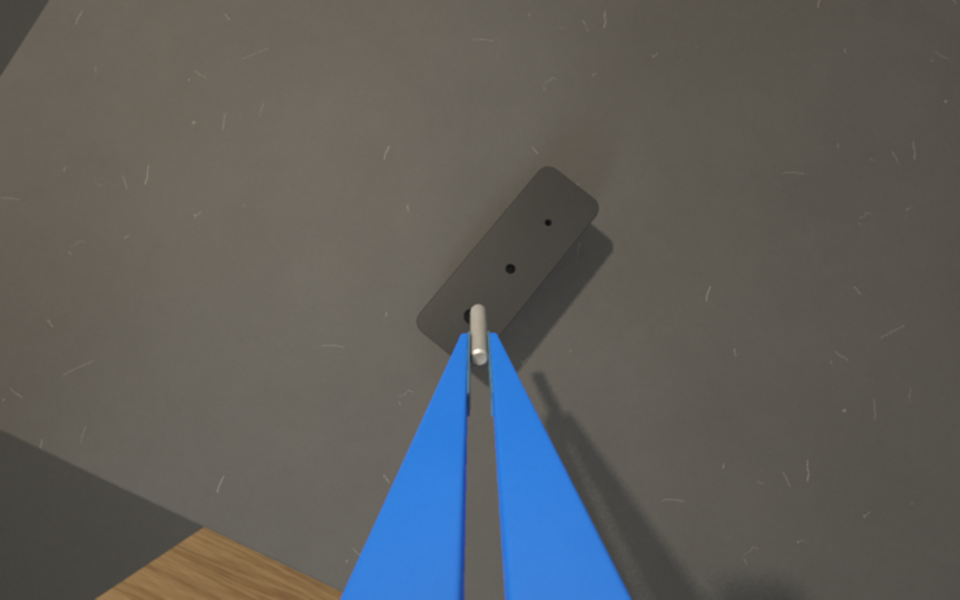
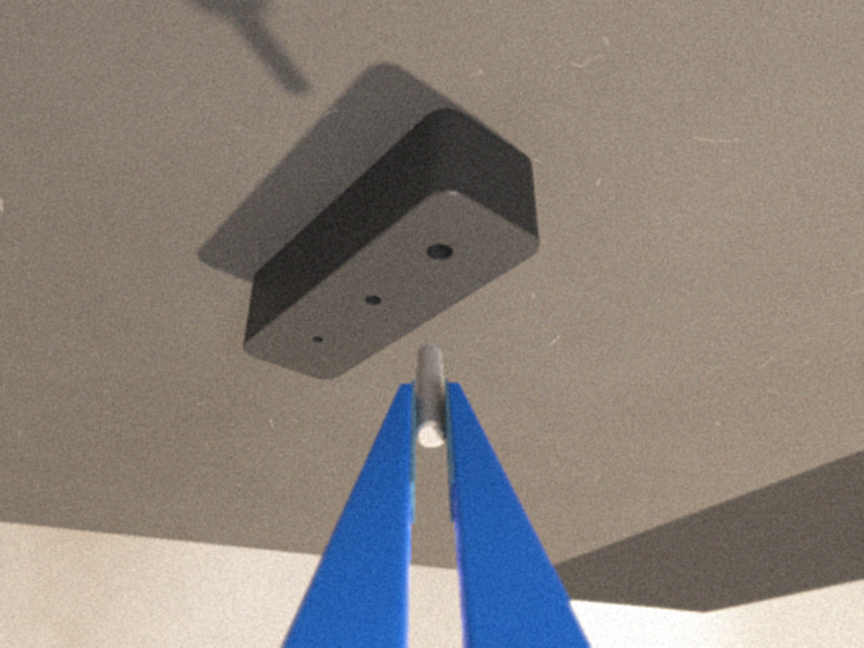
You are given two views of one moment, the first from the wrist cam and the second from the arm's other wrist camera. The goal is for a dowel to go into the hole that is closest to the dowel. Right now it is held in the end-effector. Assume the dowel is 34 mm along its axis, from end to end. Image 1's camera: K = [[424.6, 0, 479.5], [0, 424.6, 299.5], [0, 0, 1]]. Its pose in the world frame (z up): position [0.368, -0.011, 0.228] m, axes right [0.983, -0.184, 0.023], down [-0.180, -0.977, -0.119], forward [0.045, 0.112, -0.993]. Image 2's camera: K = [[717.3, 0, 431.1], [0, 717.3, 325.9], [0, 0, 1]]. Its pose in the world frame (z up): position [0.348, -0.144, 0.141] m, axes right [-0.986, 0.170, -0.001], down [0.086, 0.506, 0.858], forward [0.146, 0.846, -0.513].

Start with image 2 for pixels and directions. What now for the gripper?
Swing the dowel's tail end 33 degrees away from the camera, pivoting on its tip. Shift the dowel 3 mm right. Then push it straight in.
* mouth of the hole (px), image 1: (471,316)
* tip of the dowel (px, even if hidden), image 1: (478,310)
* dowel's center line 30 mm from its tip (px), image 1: (479,351)
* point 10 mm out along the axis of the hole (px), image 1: (471,314)
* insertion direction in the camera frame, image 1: [-0.02, 0.12, 0.99]
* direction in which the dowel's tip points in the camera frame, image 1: [-0.01, -0.44, 0.90]
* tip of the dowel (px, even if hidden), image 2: (429,354)
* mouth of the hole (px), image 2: (439,253)
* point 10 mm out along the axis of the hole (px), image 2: (439,284)
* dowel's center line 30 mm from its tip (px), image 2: (430,424)
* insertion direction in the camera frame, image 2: [0.00, -0.86, 0.51]
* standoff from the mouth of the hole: 30 mm
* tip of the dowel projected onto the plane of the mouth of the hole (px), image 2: (429,252)
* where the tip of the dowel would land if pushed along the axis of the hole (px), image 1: (477,316)
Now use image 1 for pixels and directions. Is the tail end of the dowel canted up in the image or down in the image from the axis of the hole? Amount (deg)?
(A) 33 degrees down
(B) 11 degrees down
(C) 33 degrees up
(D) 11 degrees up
A
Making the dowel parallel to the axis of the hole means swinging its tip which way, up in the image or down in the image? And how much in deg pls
down, 33 degrees
